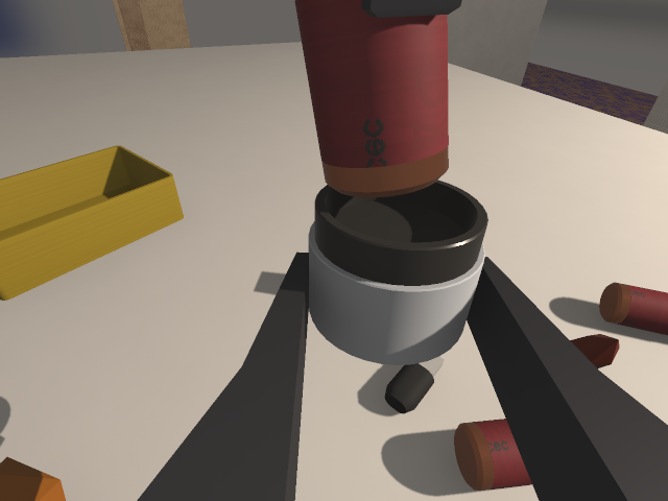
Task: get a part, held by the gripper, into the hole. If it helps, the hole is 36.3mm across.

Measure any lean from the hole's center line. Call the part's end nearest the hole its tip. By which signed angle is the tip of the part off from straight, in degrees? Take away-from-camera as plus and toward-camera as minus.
-3.3°

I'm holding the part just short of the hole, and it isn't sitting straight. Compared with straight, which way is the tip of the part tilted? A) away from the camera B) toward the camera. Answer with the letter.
B

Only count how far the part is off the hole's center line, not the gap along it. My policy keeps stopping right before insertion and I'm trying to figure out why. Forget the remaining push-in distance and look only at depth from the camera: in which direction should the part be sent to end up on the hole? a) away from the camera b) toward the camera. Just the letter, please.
b

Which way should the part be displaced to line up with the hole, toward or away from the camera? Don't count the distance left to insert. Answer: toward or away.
toward

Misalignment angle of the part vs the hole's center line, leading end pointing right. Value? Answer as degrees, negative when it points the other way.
+11.2

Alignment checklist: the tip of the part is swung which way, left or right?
right

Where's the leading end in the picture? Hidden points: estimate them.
[385, 178]

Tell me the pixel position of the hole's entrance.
[399, 202]

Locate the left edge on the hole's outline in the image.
[326, 194]

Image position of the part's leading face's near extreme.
[381, 197]

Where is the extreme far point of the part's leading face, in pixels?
[389, 163]

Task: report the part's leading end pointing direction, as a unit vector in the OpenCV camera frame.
[0.14, 0.88, 0.46]

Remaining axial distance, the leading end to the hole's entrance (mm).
4 mm

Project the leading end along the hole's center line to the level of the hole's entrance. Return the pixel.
[384, 191]
